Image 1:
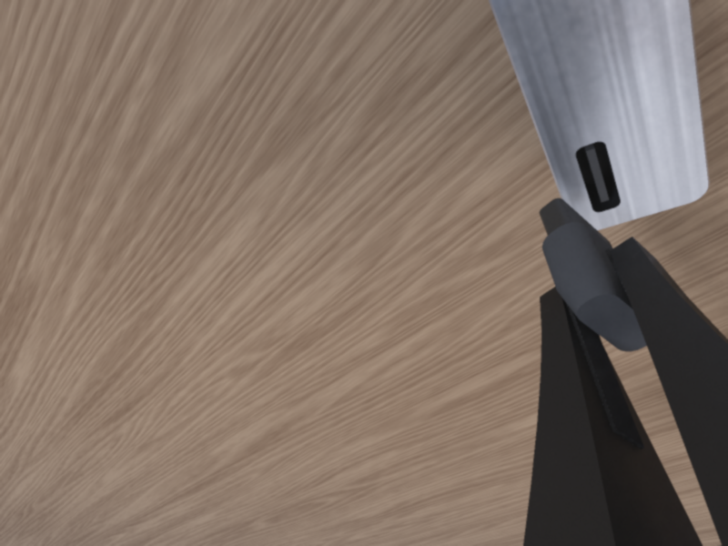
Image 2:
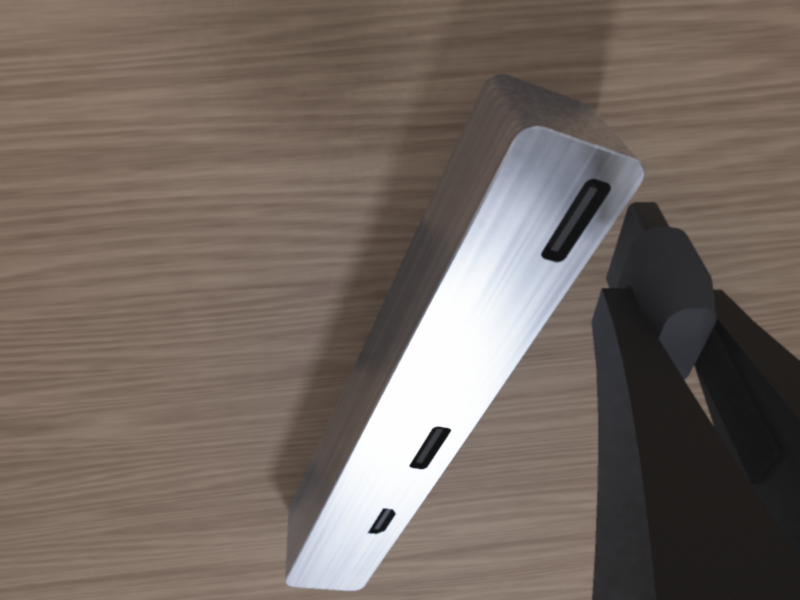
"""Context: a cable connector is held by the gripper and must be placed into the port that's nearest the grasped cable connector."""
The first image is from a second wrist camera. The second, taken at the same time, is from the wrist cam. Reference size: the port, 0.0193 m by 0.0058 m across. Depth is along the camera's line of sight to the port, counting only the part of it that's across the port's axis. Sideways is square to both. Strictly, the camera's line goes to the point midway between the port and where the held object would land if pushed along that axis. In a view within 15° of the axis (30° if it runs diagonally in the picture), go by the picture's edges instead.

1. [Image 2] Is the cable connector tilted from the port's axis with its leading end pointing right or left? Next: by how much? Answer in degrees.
Right, 7 deg
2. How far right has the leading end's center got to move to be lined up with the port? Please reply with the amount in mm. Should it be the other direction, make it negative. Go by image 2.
-6.3
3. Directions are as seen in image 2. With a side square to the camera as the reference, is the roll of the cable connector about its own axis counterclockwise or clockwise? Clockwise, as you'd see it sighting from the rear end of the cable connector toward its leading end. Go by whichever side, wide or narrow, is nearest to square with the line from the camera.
Clockwise
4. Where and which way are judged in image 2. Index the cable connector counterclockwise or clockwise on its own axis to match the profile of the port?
Clockwise
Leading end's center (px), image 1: [575, 227]
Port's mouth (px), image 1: [598, 179]
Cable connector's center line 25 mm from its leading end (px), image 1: [614, 316]
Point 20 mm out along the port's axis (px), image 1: [623, 248]
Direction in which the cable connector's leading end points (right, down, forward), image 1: [0.02, -0.67, 0.74]
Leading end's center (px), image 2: [630, 244]
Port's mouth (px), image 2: [574, 222]
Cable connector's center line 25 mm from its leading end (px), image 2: [674, 341]
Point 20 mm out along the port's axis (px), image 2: [612, 285]
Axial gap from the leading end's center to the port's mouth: 8.6 mm
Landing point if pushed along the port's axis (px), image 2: [613, 219]
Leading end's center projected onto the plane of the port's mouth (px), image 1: [567, 200]
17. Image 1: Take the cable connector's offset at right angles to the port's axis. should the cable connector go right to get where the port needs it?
yes
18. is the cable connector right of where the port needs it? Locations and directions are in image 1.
no
